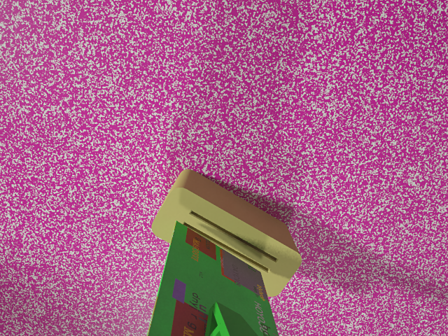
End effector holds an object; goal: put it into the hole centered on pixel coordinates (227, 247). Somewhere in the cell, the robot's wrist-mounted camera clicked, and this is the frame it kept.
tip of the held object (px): [219, 247]
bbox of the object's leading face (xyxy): [177, 221, 258, 271]
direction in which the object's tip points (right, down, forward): [-0.04, -0.23, 0.97]
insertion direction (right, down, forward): [0.00, -0.23, 0.97]
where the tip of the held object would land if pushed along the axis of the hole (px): [219, 242]
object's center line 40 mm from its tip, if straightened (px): [218, 292]
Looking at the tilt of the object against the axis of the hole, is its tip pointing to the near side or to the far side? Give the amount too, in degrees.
0°
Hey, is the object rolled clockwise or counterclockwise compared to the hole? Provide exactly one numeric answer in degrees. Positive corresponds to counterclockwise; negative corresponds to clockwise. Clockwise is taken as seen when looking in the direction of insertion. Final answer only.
-3
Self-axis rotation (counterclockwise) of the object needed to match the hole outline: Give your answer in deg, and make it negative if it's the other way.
+3
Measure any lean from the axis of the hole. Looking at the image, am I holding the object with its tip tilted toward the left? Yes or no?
Yes
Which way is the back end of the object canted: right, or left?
It's canted right.
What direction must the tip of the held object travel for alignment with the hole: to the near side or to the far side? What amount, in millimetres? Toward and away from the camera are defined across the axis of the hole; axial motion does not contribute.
far side, 3.1 mm
